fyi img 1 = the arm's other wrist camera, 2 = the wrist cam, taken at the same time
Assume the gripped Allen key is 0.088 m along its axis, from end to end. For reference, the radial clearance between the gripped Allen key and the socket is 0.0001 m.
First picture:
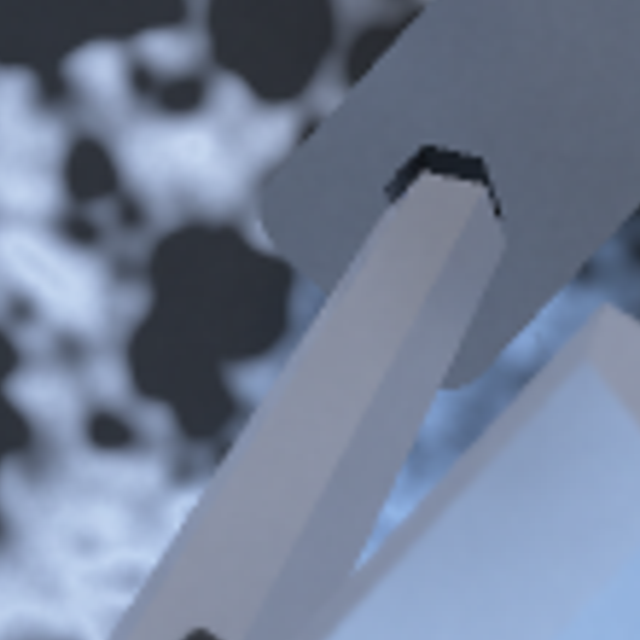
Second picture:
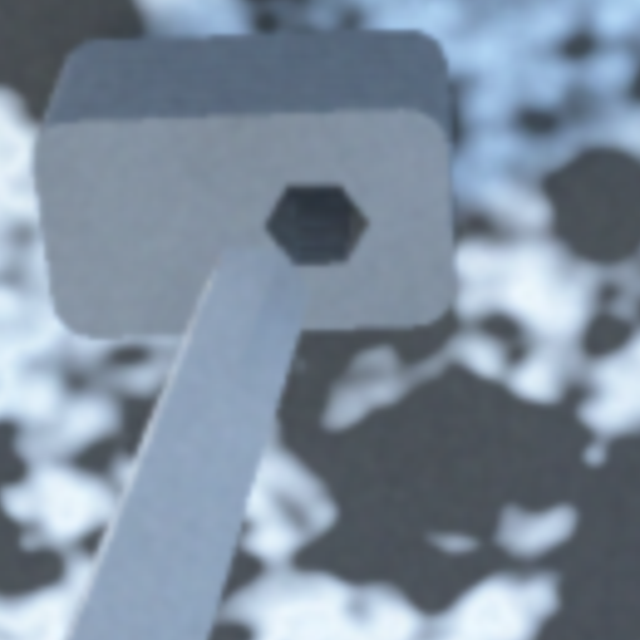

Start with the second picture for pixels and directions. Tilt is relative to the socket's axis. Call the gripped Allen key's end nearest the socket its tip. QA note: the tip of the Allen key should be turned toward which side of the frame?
Left

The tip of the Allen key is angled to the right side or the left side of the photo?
It is angled to the right side.

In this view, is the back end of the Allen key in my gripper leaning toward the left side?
Yes

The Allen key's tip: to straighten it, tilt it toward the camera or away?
Toward, by 3.4°.

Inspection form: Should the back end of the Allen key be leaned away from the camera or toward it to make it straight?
The back end should be leaned 3.4° away from the camera.

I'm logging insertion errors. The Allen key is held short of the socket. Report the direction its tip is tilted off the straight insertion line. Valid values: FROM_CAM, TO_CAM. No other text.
FROM_CAM

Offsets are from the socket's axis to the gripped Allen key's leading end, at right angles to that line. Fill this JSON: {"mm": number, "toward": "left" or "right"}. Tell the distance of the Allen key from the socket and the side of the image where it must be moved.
{"mm": 3.2, "toward": "right"}

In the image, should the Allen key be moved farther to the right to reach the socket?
Yes
